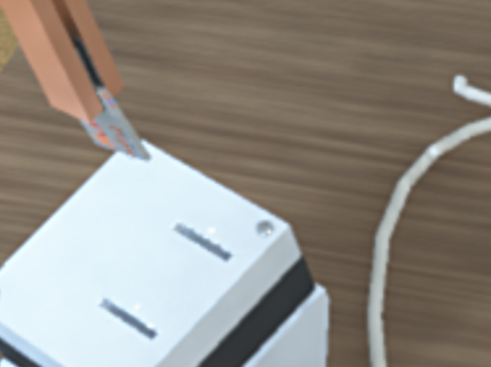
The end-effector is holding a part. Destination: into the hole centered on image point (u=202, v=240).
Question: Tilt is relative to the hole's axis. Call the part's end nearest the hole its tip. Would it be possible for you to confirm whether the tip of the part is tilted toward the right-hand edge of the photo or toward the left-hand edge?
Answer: It is tilted toward the right-hand edge.

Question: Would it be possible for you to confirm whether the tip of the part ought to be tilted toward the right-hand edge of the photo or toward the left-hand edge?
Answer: It ought to be tilted toward the left-hand edge.

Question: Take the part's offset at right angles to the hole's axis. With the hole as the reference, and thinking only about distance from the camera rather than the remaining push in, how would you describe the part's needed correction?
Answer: Closer to the camera

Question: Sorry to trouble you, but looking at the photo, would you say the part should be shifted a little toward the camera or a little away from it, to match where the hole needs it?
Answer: toward

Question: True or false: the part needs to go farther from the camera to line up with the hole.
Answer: False

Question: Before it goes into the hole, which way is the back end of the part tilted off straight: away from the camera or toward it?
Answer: The back end is tilted 7° away from the camera.

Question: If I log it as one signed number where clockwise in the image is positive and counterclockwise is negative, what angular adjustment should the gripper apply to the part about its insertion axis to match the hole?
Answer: 5°

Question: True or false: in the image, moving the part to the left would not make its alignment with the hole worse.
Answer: False
